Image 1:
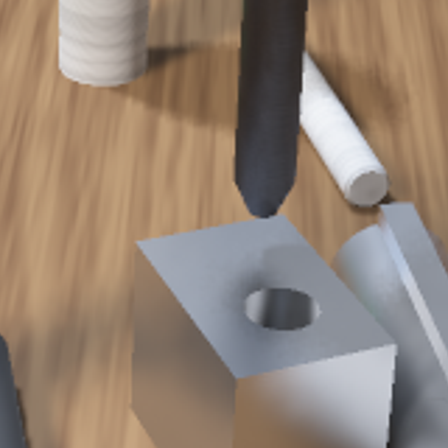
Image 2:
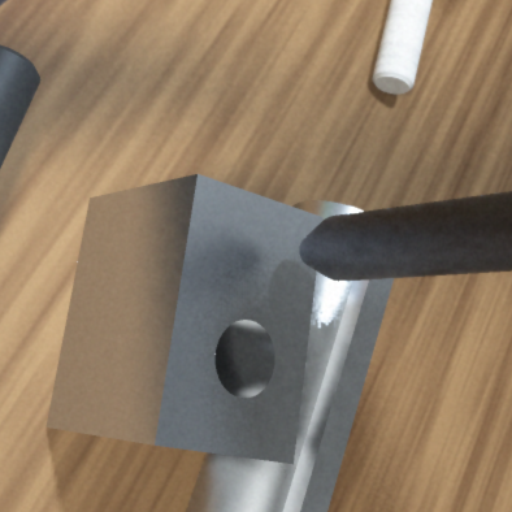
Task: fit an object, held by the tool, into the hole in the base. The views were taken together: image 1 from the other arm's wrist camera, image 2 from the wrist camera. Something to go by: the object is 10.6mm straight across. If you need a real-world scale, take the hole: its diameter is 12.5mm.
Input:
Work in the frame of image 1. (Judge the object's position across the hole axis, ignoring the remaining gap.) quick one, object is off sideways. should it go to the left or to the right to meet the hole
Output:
to the right
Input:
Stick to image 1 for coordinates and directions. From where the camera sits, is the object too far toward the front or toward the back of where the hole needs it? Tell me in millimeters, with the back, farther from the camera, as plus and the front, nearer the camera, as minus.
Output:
+19 mm
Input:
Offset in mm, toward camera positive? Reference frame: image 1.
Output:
-19 mm
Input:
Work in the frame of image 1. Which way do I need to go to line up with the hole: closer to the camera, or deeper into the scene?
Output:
Closer to the camera.
